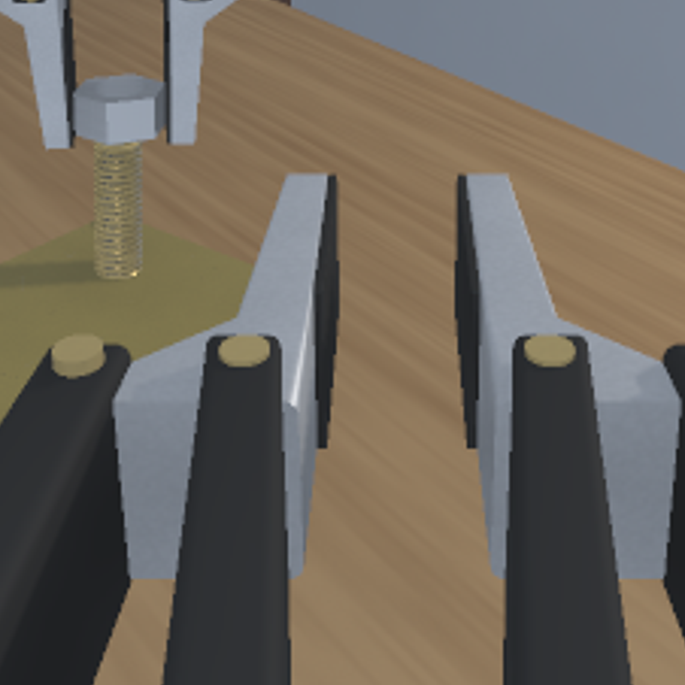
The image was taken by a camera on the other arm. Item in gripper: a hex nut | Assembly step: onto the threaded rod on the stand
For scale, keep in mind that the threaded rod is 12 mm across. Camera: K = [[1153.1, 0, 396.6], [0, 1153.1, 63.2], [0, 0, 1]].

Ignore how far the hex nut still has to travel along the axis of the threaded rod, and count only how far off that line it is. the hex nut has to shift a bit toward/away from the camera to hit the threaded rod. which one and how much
away, 11.0 mm
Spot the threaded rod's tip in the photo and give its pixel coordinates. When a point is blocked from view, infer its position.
[117, 138]
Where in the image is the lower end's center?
[121, 129]
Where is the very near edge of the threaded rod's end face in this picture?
[117, 146]
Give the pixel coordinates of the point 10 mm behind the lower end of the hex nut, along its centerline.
[119, 89]
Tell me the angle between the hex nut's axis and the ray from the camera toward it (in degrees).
70
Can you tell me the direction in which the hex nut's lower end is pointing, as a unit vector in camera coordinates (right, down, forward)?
[-0.04, 0.95, 0.30]
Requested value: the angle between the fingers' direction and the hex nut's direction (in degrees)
19
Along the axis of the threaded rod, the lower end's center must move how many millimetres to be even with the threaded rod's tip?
6.7 mm
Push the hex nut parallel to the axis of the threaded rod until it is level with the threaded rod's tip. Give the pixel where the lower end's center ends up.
[121, 155]
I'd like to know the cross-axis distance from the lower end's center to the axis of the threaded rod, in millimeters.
11.0
